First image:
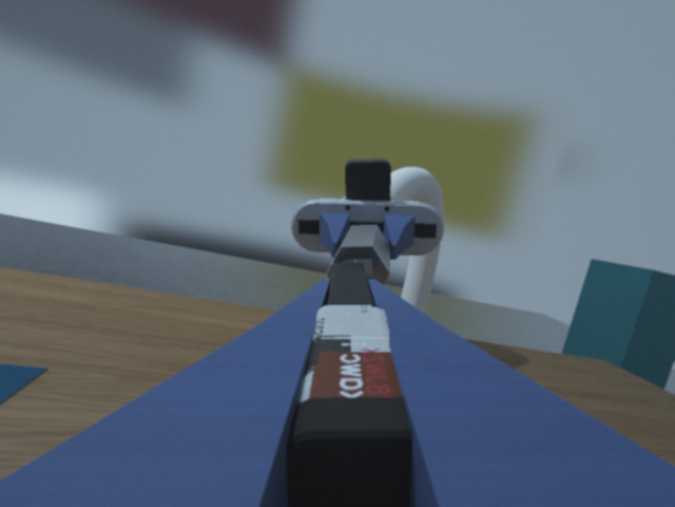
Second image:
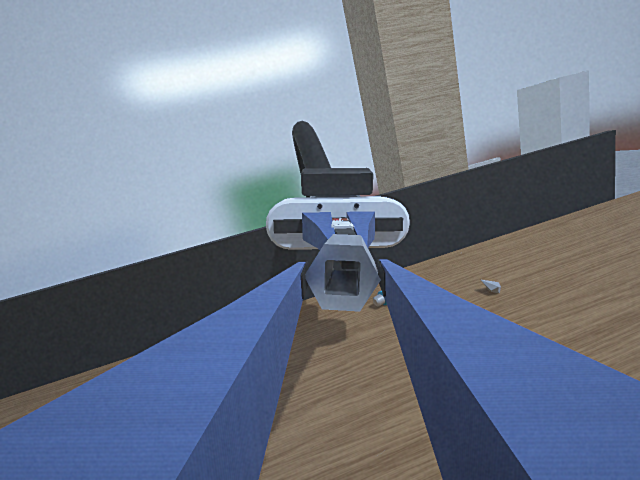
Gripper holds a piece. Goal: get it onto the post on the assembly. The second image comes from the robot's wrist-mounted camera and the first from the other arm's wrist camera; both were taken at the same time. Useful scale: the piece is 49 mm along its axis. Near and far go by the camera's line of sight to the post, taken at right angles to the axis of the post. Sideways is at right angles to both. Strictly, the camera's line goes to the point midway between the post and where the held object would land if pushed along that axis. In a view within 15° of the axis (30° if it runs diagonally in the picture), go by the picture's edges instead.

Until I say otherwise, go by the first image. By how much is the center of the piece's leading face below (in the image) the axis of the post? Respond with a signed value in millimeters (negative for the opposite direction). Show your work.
Leading end at (357, 273), post at (348, 277)
Gap along the axis ≈ 4.2 mm
Pushed straight on, it lands at (358, 275)
Its miss has a component of 1.7 px up in the image
Scale that way ≈ 2.27 px/mm
Offset = 1.7 / 2.27 = 0.7 mm
Final answer: -0.7
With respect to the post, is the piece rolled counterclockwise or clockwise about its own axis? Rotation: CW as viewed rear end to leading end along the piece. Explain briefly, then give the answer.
Across its leading end, its midline runs from (327, 274) to (388, 273)
Matched to the post, that would run from (327, 272) to (388, 274)
So it's rolled about 3° clockwise
Final answer: Clockwise
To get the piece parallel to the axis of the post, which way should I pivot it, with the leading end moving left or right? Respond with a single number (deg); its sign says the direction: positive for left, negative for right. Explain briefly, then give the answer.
Leading end at (357, 273)
30 mm back along its center line: (362, 255)
If it were straight, that would be at (355, 260)
The difference has a component of 7.1 px right
At about 1.9 px/mm, that's 7.1 / 1.9 = 3.7 mm
Its rear end leans asin(3.7 / 30) = 7° that way, so its leading end points left
Final answer: -7
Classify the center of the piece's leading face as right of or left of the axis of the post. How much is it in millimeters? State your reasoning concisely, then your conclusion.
Leading end at (357, 273), post at (348, 277)
Gap along the axis ≈ 4.2 mm
Pushed straight on, it lands at (358, 275)
Its miss has a component of 9.9 px right
Scale that way ≈ 2.33 px/mm
Offset = 9.9 / 2.33 = 4.2 mm
Final answer: Right, 4.2 mm
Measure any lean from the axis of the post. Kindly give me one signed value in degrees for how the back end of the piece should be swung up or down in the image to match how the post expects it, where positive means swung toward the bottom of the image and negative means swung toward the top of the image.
+5°
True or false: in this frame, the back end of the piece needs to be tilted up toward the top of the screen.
False
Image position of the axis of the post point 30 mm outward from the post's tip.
(347, 263)
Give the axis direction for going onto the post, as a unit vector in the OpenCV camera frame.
[0.01, 0.19, -0.98]
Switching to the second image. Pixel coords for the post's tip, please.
(353, 257)
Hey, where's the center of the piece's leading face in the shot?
(346, 258)
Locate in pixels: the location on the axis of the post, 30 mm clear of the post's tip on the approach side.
(361, 273)
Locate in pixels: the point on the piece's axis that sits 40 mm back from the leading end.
(343, 273)
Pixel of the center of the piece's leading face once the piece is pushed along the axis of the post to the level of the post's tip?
(345, 256)
